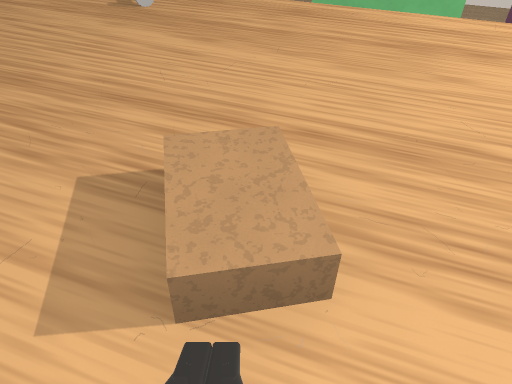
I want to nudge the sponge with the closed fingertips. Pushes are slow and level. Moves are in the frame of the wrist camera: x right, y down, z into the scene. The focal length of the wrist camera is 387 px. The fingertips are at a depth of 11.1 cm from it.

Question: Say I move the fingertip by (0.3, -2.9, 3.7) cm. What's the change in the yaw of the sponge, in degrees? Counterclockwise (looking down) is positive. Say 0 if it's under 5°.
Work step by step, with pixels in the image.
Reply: The push goes from (212, 370) to (231, 248).
In the image, it goes mostly up.
The center of mass is at (236, 206). Projected to the push's height, it's at (236, 200).
The push's line passes through the center of mass.
Pushing up, through the center of mass, slides it with almost no turn.
Answer: 0
